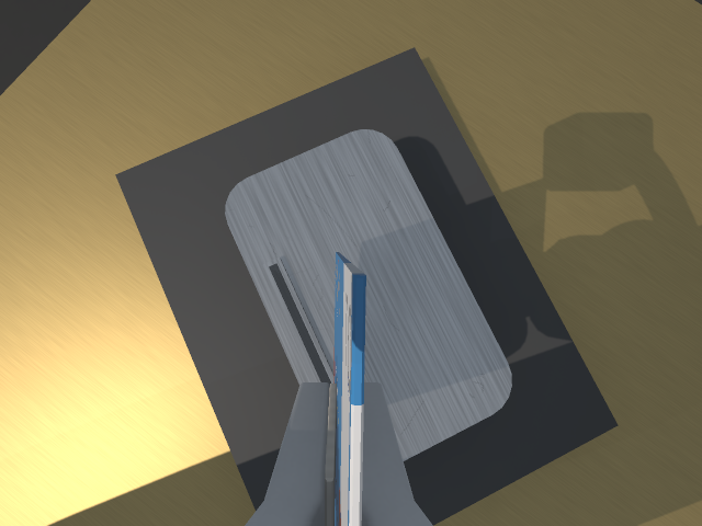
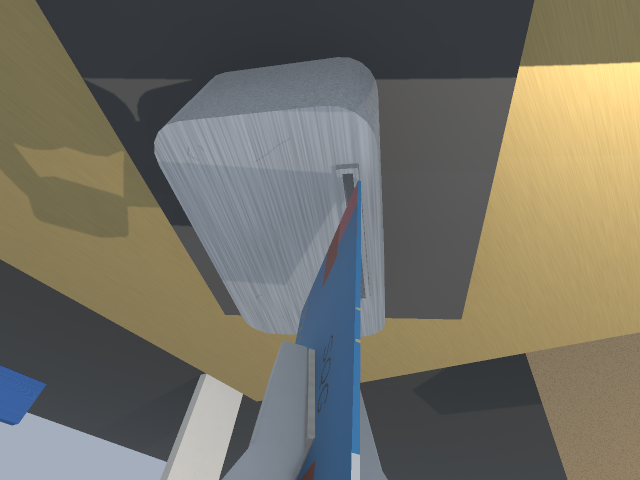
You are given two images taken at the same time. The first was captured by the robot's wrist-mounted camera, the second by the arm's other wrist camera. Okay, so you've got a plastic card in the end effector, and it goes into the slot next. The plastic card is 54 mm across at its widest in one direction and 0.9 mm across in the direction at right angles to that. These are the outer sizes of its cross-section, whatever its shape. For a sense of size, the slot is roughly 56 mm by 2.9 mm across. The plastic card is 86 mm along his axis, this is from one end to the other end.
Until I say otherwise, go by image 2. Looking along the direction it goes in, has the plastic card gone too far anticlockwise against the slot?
No
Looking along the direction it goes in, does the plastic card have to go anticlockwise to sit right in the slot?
Yes
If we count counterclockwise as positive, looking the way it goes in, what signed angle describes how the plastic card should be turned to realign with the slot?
26.1°
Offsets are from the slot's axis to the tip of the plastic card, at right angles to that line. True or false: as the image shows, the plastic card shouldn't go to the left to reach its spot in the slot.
True
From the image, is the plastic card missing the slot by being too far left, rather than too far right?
Yes
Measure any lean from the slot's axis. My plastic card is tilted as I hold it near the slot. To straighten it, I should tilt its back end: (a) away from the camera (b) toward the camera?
a
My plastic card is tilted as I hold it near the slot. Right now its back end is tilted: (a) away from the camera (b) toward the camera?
b
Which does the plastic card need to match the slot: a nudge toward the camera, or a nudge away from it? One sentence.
It needs a nudge away from the camera.
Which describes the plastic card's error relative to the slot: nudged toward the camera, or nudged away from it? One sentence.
It's nudged toward the camera.
